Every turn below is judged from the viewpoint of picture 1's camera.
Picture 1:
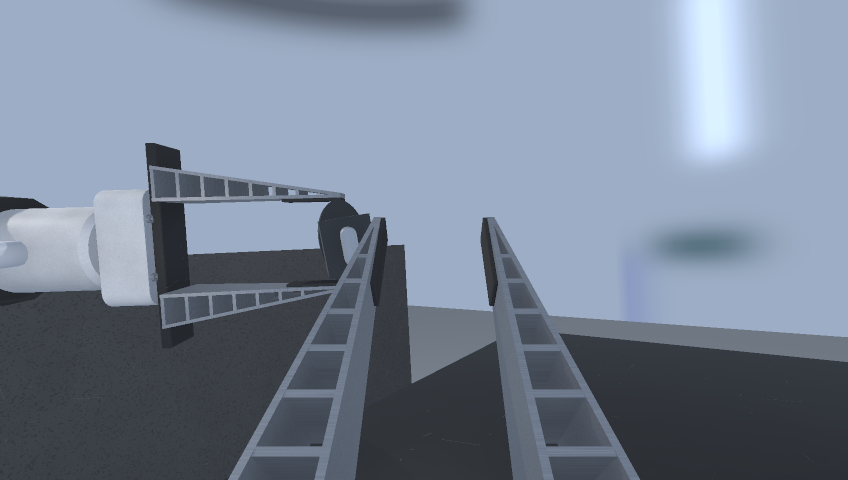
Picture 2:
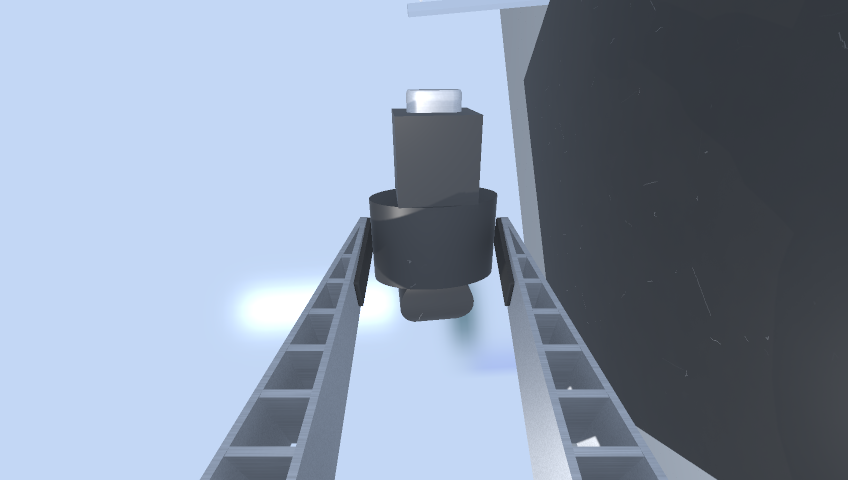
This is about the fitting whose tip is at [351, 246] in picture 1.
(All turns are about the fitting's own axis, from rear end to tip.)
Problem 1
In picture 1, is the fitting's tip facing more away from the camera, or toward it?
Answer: toward

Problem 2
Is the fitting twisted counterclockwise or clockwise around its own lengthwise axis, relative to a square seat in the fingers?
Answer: counterclockwise
